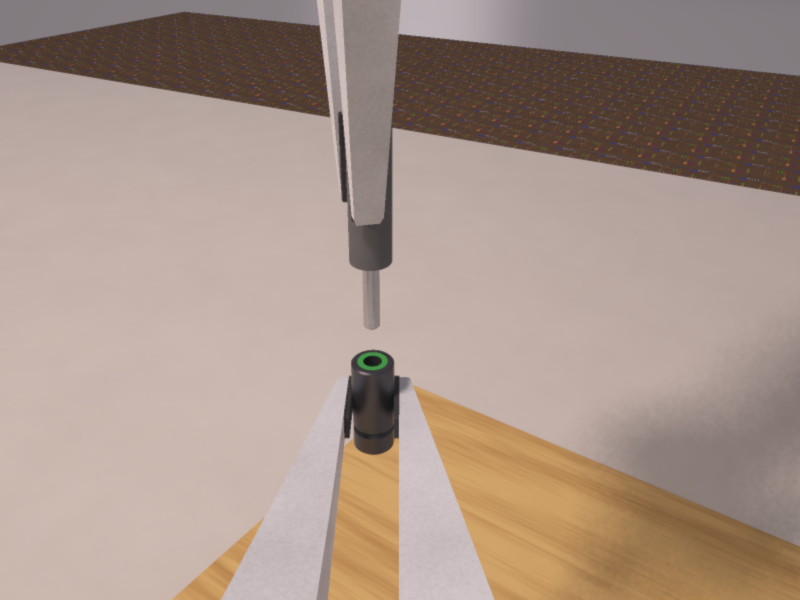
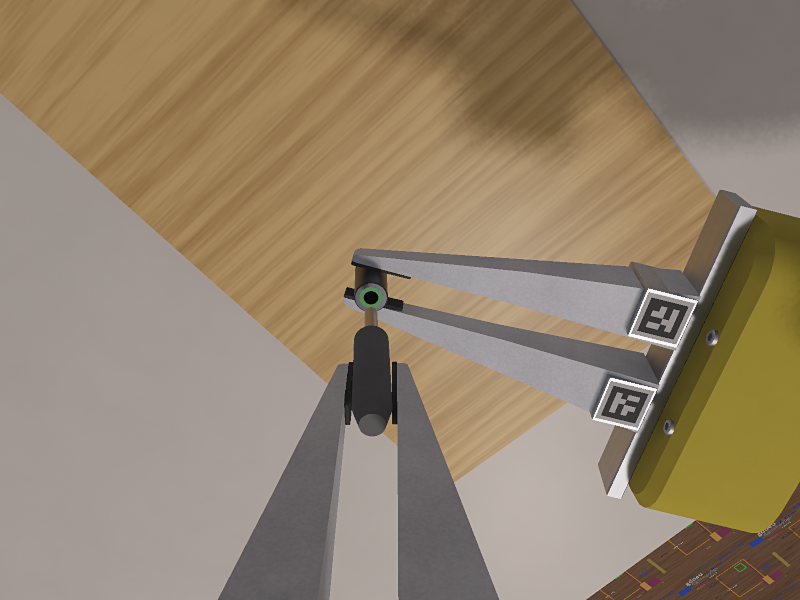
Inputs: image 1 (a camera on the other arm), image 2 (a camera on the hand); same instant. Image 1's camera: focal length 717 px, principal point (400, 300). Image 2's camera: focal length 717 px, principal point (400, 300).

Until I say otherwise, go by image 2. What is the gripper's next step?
It's lined up and straight, so slide it straight in.
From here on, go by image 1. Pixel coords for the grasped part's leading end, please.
(371, 326)
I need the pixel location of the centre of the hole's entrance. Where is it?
(372, 361)
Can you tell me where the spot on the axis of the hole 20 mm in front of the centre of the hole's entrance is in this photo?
(371, 291)
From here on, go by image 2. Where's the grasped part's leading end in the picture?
(370, 312)
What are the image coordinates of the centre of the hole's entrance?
(371, 297)
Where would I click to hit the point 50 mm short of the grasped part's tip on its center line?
(372, 405)
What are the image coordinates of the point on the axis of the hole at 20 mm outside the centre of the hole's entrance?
(371, 327)
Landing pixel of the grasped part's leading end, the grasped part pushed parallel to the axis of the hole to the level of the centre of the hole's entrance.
(370, 297)
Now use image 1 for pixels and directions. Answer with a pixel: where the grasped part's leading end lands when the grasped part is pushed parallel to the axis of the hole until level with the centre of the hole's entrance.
(372, 361)
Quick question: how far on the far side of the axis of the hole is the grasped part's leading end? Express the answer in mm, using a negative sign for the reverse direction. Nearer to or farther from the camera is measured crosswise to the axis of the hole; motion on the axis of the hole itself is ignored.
0.1
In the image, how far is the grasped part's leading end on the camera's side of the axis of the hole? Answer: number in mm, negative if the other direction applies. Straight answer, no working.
-0.1
